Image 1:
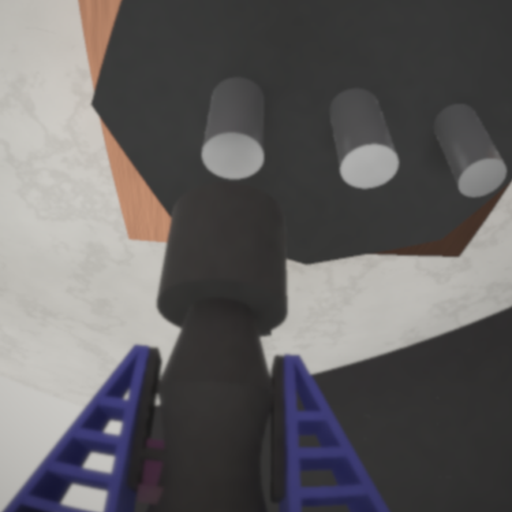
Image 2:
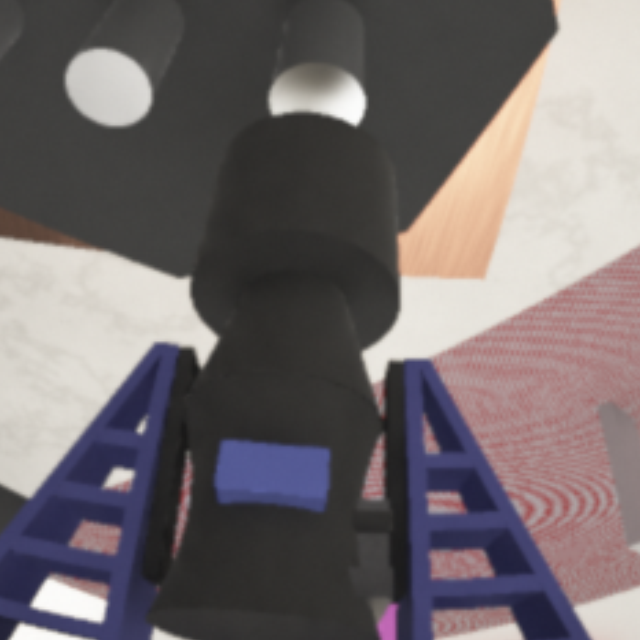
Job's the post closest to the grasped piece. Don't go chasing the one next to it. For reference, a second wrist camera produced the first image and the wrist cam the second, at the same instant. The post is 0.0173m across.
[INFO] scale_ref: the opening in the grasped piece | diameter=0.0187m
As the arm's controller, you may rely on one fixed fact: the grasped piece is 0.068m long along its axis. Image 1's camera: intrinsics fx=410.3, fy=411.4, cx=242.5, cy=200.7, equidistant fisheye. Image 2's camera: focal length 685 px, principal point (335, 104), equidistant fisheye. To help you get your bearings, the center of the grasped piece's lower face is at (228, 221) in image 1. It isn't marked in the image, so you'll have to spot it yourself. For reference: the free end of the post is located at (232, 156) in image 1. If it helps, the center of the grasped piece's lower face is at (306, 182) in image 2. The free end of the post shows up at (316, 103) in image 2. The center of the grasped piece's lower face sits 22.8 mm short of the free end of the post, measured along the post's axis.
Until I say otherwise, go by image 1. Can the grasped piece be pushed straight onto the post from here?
Yes. It's lined up and straight, so guide it straight on.
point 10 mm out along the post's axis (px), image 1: (230, 182)
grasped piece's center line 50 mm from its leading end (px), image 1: (213, 433)
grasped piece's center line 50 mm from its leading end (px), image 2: (277, 481)
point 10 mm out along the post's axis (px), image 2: (313, 135)
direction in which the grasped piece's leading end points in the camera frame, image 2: [0.03, -0.55, 0.83]
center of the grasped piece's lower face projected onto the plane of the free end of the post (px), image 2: (315, 101)
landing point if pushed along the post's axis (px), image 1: (233, 157)
